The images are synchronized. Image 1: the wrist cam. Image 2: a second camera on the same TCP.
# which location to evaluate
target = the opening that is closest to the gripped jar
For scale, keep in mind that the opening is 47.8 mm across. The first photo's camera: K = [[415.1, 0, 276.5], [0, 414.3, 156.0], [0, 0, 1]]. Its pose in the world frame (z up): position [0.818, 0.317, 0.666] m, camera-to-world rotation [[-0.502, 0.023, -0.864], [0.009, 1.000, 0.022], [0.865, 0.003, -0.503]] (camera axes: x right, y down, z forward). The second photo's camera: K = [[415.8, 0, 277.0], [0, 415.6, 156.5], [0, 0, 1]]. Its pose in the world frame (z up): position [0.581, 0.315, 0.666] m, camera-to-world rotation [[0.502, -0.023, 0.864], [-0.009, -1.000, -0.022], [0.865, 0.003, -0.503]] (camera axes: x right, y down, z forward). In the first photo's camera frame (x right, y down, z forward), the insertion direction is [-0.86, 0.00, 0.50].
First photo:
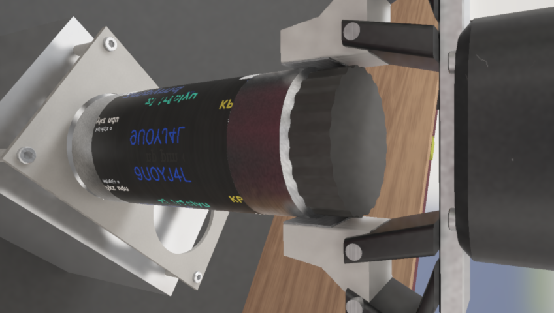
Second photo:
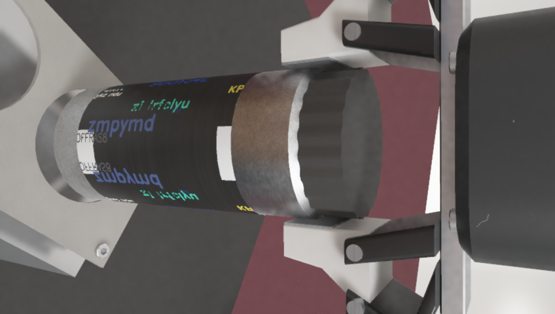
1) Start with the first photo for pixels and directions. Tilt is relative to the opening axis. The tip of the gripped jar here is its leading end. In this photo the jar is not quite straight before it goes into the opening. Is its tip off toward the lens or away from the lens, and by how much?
Away from the lens, 3°
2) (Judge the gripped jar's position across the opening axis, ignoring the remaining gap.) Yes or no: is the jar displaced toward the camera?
Yes
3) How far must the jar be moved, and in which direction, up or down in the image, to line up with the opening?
1 mm up
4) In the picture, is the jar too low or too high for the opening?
It's too low in the picture.
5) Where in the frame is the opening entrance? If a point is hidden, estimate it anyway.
(116, 146)
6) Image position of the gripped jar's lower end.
(120, 148)
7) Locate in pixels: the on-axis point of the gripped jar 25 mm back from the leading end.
(158, 147)
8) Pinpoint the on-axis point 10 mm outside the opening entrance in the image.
(132, 146)
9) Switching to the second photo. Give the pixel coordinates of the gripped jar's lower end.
(102, 144)
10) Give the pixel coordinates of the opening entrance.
(92, 146)
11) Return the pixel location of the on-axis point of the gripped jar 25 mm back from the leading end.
(146, 144)
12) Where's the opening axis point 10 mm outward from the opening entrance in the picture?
(107, 145)
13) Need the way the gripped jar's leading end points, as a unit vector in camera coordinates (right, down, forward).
[-0.89, -0.01, 0.46]
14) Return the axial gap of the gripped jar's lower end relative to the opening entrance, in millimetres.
4
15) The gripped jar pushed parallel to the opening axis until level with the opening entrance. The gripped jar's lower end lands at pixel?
(95, 144)
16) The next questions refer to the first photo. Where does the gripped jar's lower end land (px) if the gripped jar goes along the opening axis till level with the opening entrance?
(113, 148)
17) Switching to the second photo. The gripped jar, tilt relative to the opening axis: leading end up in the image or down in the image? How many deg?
1 deg up
